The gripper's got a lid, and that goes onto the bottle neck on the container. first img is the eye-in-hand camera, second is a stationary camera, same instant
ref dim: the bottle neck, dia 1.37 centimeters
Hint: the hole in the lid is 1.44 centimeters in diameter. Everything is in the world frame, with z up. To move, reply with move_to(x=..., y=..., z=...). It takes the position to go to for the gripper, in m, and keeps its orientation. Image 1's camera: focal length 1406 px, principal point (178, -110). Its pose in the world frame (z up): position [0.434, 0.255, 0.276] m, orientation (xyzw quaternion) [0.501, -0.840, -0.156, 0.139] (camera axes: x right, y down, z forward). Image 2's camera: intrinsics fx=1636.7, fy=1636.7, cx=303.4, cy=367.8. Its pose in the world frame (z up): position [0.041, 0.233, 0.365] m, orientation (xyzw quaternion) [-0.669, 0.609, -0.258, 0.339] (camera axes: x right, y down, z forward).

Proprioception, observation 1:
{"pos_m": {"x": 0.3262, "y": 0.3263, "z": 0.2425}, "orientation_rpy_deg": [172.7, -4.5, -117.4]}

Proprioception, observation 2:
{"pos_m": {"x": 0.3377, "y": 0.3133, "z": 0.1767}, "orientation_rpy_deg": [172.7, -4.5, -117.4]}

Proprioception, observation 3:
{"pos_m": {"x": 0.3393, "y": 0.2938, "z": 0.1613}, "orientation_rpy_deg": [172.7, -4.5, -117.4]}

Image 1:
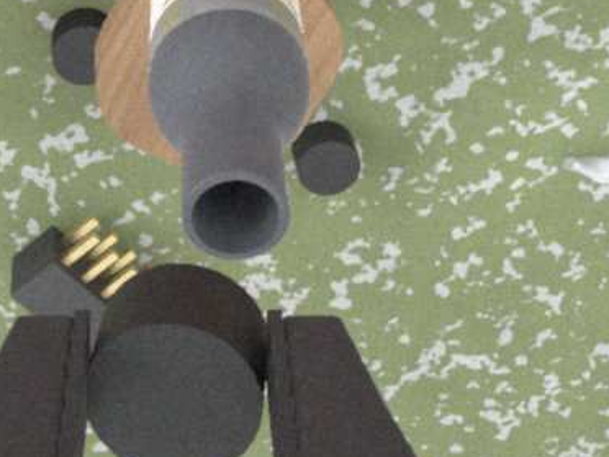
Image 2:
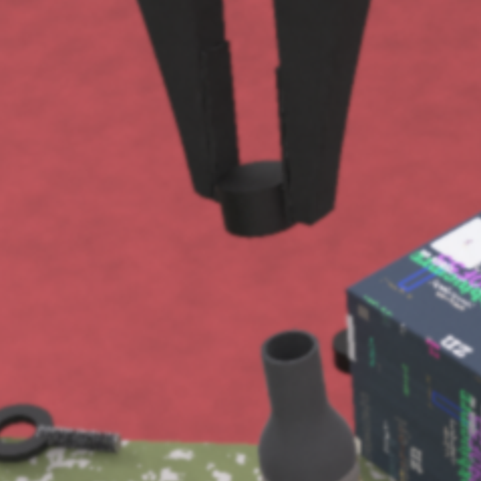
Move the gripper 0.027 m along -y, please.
move_to(x=0.3393, y=0.2668, z=0.1613)
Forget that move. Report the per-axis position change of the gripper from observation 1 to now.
{"x": 0.0131, "y": -0.0325, "z": -0.0812}
